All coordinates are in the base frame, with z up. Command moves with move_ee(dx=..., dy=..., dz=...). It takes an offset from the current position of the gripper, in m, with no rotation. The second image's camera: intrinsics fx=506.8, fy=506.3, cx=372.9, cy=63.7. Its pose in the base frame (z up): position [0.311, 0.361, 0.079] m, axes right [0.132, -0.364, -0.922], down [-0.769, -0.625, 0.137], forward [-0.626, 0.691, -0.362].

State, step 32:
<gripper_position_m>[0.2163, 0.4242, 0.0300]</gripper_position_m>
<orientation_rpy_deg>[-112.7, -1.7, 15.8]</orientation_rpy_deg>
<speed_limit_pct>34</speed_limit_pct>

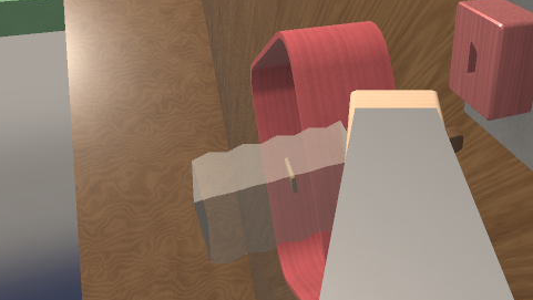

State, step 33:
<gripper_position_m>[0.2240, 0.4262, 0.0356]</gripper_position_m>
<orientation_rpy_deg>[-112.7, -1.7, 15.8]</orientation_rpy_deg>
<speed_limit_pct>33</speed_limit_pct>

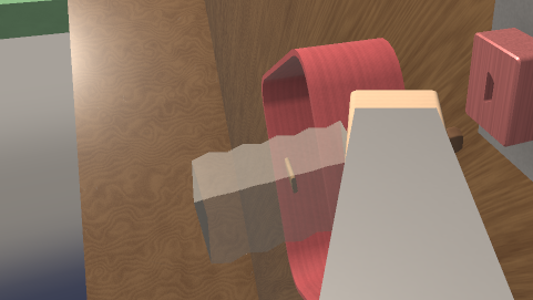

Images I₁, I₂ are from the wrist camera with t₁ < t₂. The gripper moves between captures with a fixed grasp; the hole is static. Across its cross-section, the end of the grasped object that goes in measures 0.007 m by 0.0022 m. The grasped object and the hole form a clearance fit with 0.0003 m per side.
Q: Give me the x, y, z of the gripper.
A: [0.2240, 0.4262, 0.0356]
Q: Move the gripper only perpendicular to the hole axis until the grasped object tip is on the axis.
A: move_ee(dx=0.0115, dy=0.0035, dz=0.0000)
